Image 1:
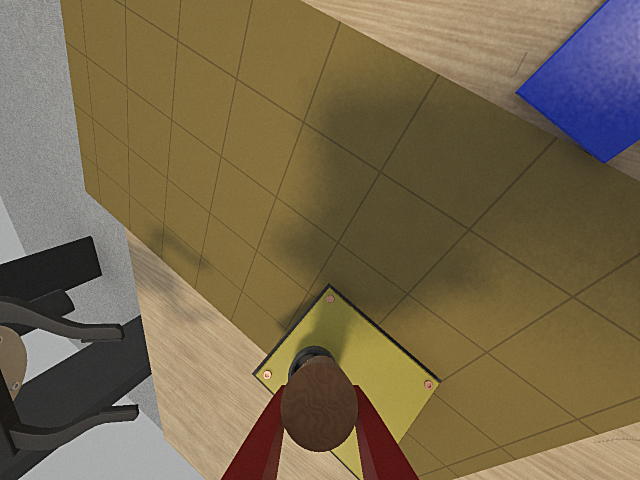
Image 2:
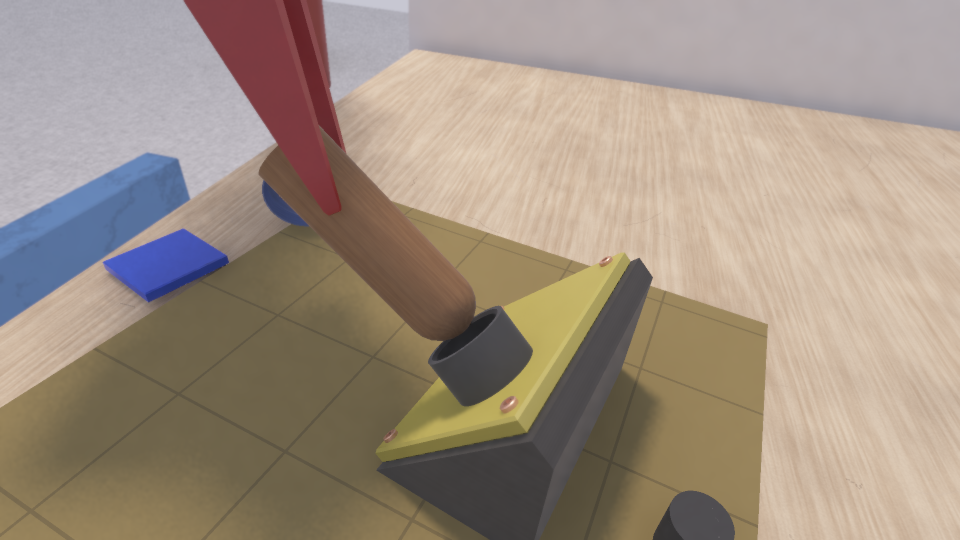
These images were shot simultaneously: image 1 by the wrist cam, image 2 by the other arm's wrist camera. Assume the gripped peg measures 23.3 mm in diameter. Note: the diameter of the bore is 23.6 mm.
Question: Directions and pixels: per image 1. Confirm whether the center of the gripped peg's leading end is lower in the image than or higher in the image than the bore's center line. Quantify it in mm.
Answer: 0 mm
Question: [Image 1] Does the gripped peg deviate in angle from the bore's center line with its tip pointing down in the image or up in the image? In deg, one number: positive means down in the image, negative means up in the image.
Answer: 7
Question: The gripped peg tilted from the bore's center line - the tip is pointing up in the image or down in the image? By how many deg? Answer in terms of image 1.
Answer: down, 7°
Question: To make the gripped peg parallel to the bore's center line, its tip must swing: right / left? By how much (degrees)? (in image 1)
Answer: left, 1°
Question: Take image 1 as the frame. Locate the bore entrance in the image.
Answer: (313, 376)
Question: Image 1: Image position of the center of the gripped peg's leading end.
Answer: (321, 377)
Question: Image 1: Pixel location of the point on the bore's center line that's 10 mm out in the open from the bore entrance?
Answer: (313, 381)
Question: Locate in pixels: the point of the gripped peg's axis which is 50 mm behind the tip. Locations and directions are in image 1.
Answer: (320, 391)
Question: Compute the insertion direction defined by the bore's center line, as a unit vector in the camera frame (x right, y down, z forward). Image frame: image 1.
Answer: [0.00, 0.25, 0.97]
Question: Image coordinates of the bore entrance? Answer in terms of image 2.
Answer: (464, 334)
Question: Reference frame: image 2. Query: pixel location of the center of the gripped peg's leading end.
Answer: (464, 329)
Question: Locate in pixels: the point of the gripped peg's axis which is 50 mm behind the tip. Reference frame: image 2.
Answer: (353, 215)
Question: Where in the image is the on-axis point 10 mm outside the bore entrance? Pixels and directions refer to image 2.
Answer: (445, 309)
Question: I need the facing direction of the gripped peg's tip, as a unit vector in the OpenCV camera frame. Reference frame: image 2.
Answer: [0.68, 0.72, 0.15]
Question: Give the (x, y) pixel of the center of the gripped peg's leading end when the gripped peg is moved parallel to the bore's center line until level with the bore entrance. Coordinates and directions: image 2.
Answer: (465, 330)
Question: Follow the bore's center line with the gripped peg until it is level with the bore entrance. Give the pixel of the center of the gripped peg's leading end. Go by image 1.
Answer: (321, 376)
